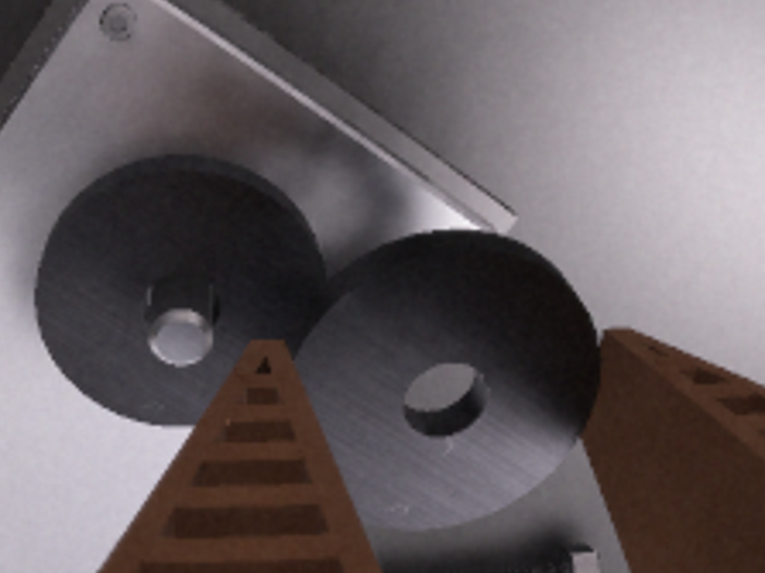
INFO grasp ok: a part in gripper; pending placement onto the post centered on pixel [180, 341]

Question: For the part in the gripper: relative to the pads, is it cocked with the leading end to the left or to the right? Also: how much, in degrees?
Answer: 0 deg
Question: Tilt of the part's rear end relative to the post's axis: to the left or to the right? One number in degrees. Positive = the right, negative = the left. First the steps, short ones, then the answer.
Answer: Leading end at (434, 375)
10 mm back along its center line: (454, 420)
If it were straight, that would be at (449, 420)
The difference has a component of 5.0 px to the right
At about 8.31 px/mm, that's 5.0 / 8.31 = 0.6 mm
Its rear end leans asin(0.6 / 10) = 3° that way, so its leading end points to the left
Answer: 3
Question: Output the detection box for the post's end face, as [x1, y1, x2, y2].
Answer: [156, 320, 205, 362]
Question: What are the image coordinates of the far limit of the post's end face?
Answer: (185, 362)
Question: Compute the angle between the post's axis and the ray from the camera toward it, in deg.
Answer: 31
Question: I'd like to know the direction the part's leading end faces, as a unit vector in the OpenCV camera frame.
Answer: [0.01, -0.42, 0.91]
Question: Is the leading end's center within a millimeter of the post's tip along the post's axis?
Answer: No
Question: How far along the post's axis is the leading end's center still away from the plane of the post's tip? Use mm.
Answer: 8.3 mm
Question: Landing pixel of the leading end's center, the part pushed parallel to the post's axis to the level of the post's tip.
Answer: (423, 341)
